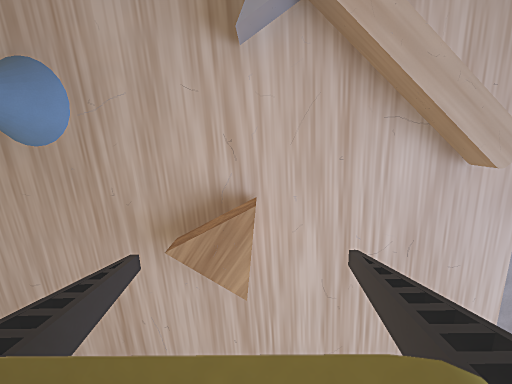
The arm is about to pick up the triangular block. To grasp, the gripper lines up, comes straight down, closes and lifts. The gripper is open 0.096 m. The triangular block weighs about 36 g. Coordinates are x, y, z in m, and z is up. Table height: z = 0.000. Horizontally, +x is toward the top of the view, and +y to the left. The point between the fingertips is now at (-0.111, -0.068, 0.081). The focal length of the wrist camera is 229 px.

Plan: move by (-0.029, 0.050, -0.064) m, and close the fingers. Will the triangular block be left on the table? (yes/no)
yes

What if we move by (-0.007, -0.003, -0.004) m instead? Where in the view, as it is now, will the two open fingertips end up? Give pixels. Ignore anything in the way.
(151, 270) and (349, 266)

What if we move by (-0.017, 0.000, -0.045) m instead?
(177, 249) and (320, 245)

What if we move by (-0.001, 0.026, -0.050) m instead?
(140, 224) and (281, 221)

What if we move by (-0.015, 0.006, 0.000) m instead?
(131, 289) and (332, 285)
